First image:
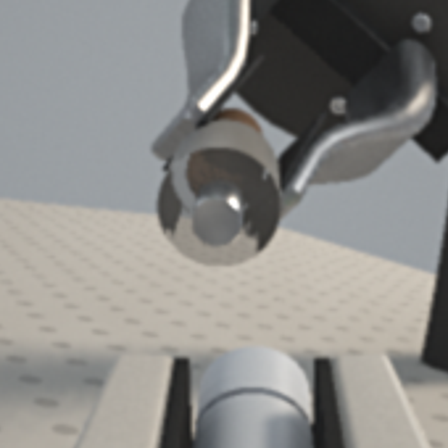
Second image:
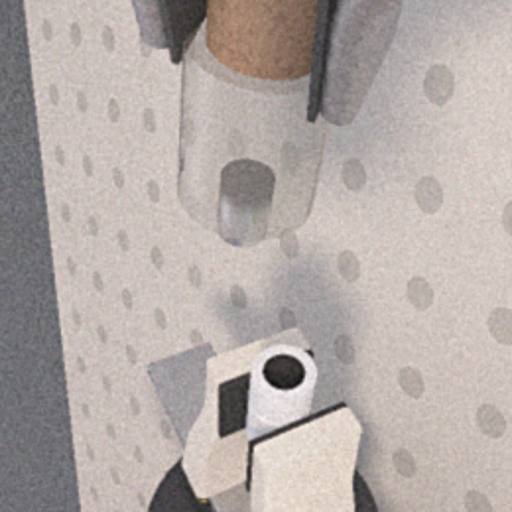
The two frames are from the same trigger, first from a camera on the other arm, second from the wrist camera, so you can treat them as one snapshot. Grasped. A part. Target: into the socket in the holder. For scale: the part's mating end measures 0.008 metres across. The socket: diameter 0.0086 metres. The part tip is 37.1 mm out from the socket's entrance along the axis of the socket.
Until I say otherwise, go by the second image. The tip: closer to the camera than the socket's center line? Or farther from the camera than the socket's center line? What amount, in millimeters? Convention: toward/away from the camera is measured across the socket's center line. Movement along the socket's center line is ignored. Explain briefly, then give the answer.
The second image: tip at (241, 229), socket at (284, 371)
The first image: tip at (216, 222), socket at (254, 393)
Let g be the gap along the axis, d the offset away from the second image's camera, and s the offset to the right in the second image
s ≈ -9.7 mm
In the second image it looks 21.0 mm out along the axis: 0.54 g + 0.84 d + 0.05 s = 21.0
In the first image it looks 26.0 mm out along the axis: 0.53 g - 0.44 d - 0.72 s = 26.0
Solving: g = 37.2 mm, d = 1.6 mm
So: 1.6 mm farther
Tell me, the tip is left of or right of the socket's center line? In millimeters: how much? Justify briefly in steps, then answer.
Tip at (241, 229), socket at (284, 371)
Gap along the axis ≈ 37.1 mm
Pushed straight in, it lands at (235, 360)
Its miss has a component of 49.9 px left
Scale that way ≈ 5.13 px/mm
Offset = 49.9 / 5.13 = 9.7 mm
So: 9.7 mm left
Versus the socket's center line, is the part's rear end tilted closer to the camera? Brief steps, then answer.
Tip at (241, 229)
30 mm back along its center line: (263, 61)
If it were straight, that would be at (249, 64)
The difference has a component of 5.5 px farther from the camera
At about 4.75 px/mm, that's 5.5 / 4.75 = 1.2 mm
Its rear end leans asin(1.2 / 30) = 2° that way, so its tip points closer to the camera
So: no
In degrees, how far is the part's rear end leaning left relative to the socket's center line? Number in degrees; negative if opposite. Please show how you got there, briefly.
Tip at (241, 229)
30 mm back along its center line: (263, 61)
If it were straight, that would be at (249, 64)
The difference has a component of 13.7 px right
At about 7.98 px/mm, that's 13.7 / 7.98 = 1.7 mm
Its rear end leans asin(1.7 / 30) = 3° that way, so its tip points left
So: -3
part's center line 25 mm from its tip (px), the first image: (223, 182)
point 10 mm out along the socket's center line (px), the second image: (288, 342)
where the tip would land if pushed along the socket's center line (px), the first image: (199, 336)
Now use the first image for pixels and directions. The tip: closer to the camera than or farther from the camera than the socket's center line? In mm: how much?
7.0 mm closer
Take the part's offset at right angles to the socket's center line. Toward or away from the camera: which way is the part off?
Toward the camera
